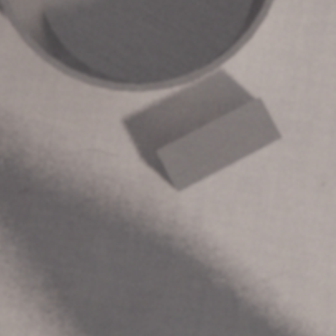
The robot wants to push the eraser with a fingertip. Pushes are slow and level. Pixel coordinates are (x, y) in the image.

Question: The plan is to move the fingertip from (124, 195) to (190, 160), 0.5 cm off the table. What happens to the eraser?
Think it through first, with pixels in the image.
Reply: In the image, it goes mostly right.
The center of mass is at (219, 145).
The push's line passes through the center of mass.
Pushing right, through the center of mass, slides it with almost no turn.
Answer: It slides along with almost no turn.
